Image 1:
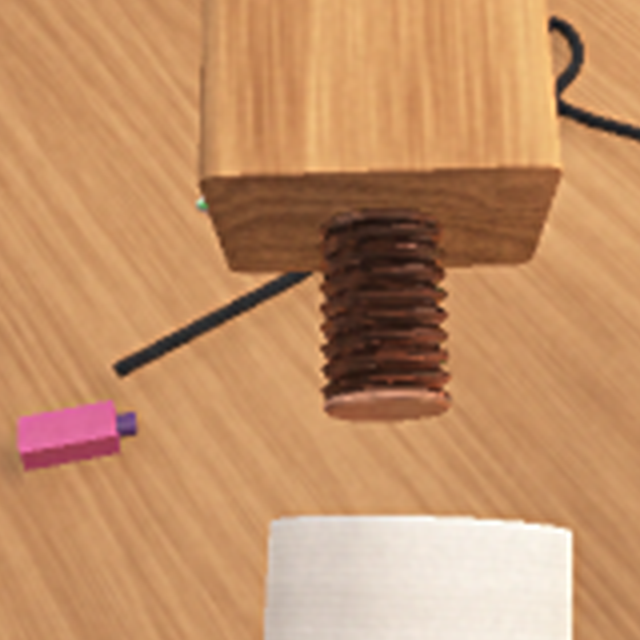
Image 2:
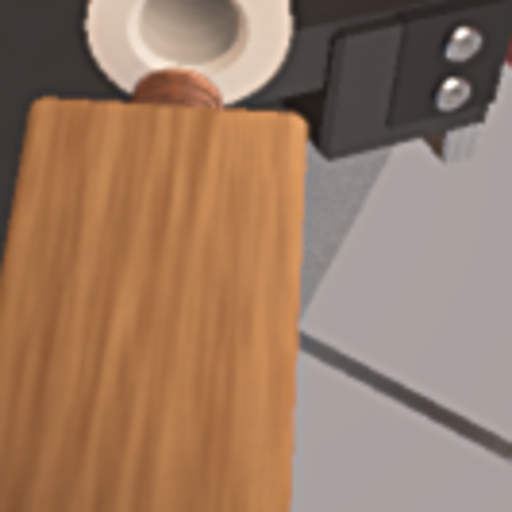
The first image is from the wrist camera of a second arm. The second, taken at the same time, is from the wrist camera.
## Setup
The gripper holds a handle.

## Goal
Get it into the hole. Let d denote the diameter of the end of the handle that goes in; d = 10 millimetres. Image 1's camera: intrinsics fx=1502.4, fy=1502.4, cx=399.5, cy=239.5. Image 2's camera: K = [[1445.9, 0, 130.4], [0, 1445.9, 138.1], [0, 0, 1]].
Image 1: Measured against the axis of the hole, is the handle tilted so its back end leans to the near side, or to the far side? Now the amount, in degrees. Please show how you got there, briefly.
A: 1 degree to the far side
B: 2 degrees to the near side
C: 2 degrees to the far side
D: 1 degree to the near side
Tip at (387, 411)
30 mm back along its center line: (374, 41)
If it were straight, that would be at (401, 37)
The difference has a component of 3.9 px to the far side
At about 4.87 px/mm, that's 3.9 / 4.87 = 0.8 mm
Its back end leans asin(0.8 / 30) = 2° that way, so its tip points to the near side
Final answer: C

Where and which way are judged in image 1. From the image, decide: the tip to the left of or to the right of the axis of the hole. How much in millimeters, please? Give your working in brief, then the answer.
Tip at (387, 411), hole at (420, 529)
Gap along the axis ≈ 8.6 mm
Pushed straight in, it lands at (382, 528)
Its miss has a component of 38.0 px left
Scale that way ≈ 13.73 px/mm
Offset = 38.0 / 13.73 = 2.8 mm
Final answer: Left, 2.8 mm

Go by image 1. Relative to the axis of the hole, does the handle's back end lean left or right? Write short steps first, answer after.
Tip at (387, 411)
30 mm back along its center line: (374, 41)
If it were straight, that would be at (401, 37)
The difference has a component of 26.7 px left
At about 12.49 px/mm, that's 26.7 / 12.49 = 2.1 mm
Its back end leans asin(2.1 / 30) = 4° that way, so its tip points right
Final answer: Left

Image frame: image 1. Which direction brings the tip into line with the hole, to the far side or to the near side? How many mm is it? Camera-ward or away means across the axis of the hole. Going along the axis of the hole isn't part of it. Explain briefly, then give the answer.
Image 1: tip at (387, 411), hole at (420, 529)
Image 2: tip at (176, 100), hole at (188, 30)
Let g be the gap along the axis, d the offset away from image 1's camera, and s the offset to the right in image 1
s ≈ -2.8 mm
In image 1 it looks 8.5 mm out along the axis: 1.0 g - 0.07 d = 8.5
In image 2 it looks -0.8 mm across the axis (right is positive): -1.0 d - 0.01 s = -0.8
Solving: g = 8.6 mm, d = 0.8 mm
Final answer: Near side, 0.8 mm
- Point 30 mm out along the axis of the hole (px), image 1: (432, 137)
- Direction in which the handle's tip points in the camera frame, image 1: [0.04, 0.96, -0.29]
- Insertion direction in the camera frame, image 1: [-0.03, 0.96, -0.26]
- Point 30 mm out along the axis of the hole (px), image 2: (176, 223)
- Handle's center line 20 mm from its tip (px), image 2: (161, 243)
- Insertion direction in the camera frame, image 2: [0.07, -0.65, 0.76]
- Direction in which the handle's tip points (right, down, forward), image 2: [0.09, -0.70, 0.71]
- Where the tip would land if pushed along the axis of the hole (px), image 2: (179, 50)

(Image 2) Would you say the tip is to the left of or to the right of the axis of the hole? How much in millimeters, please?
Left, 0.7 mm

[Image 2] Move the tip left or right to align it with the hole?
Right
